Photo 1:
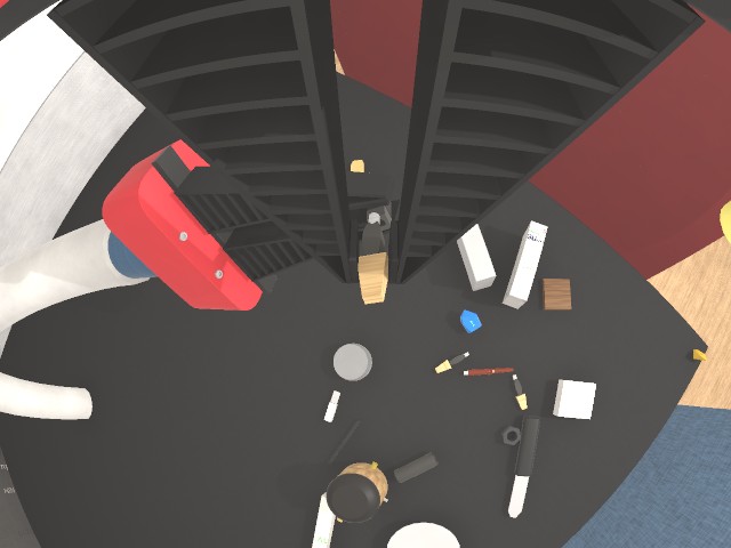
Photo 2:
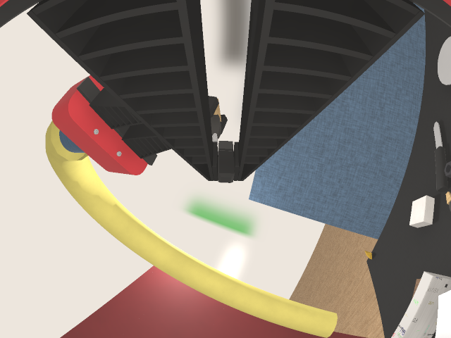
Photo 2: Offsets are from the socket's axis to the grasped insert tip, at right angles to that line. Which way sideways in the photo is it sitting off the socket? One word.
left
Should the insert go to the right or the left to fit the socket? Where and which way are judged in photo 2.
It should go to the right.
